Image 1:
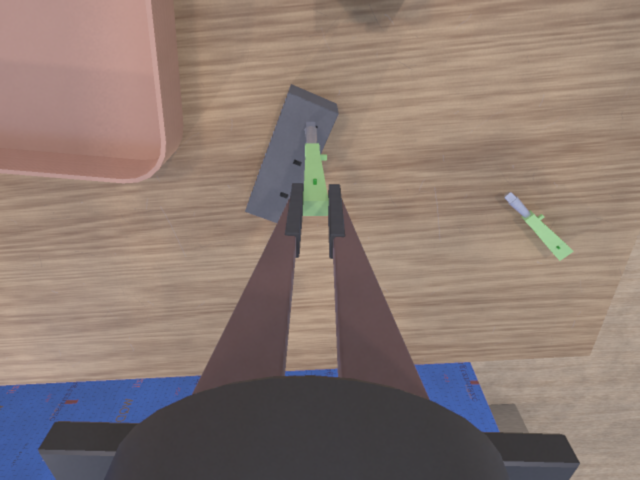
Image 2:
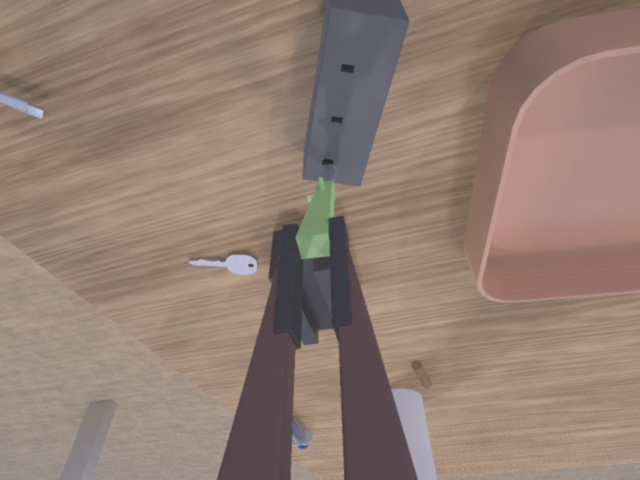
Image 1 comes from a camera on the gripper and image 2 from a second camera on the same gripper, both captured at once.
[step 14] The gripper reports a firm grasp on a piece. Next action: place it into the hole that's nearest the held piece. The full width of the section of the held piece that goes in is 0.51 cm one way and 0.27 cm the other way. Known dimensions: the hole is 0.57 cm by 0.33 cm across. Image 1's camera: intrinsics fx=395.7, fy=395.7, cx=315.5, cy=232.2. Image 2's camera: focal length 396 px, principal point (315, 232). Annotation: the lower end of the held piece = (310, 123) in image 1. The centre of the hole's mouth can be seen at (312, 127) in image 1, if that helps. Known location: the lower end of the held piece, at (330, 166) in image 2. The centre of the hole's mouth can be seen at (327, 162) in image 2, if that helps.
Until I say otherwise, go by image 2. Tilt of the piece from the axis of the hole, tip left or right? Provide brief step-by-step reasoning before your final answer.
Tip at (330, 166)
50 mm back along its center line: (320, 218)
If it were straight, that would be at (333, 245)
The difference has a component of 12.4 px left
At about 2.67 px/mm, that's 12.4 / 2.67 = 4.6 mm
Its tail end leans asin(4.6 / 50) = 5° that way, so its tip points right
=> right

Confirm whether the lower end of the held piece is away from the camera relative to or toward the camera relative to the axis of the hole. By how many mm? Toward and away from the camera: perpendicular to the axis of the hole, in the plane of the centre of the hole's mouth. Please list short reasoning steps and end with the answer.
Image 2: tip at (330, 166), hole at (327, 162)
Image 1: tip at (310, 123), hole at (312, 127)
Let g be the gap along the axis, d the offset away from image 2's camera, and s the offset to the right in image 2
s ≈ 1.2 mm
In image 2 it looks 2.1 mm out along the axis: 0.59 g + 0.81 d = 2.1
In image 1 it looks -1.9 mm out along the axis: 0.27 g - 0.95 d - 0.14 s = -1.9
Solving: g = 0.8 mm, d = 2.0 mm
=> away, 2.0 mm

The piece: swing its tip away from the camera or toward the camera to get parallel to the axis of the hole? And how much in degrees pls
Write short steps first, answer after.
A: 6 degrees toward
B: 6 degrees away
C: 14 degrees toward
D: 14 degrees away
Tip at (330, 166)
50 mm back along its center line: (320, 218)
If it were straight, that would be at (333, 245)
The difference has a component of 23.3 px toward the camera
At about 1.86 px/mm, that's 23.3 / 1.86 = 12.5 mm
Its tail end leans asin(12.5 / 50) = 14° that way, so its tip points away from the camera
=> C

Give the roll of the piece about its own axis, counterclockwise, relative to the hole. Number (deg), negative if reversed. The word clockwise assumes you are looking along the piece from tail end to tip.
21

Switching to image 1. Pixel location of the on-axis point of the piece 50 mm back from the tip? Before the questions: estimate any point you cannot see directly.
(314, 181)

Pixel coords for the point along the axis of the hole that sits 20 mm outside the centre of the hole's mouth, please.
(311, 138)

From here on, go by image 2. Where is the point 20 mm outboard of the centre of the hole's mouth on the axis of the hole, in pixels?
(328, 189)

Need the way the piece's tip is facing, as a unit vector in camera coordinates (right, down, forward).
[0.11, -0.52, 0.85]

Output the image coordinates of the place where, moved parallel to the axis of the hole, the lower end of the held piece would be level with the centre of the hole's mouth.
(330, 165)

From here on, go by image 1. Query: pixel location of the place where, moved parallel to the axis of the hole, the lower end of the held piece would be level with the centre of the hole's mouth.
(310, 123)

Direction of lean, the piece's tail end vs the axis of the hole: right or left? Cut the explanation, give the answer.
right

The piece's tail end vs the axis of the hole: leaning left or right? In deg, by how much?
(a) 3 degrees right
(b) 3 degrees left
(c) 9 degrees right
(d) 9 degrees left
a
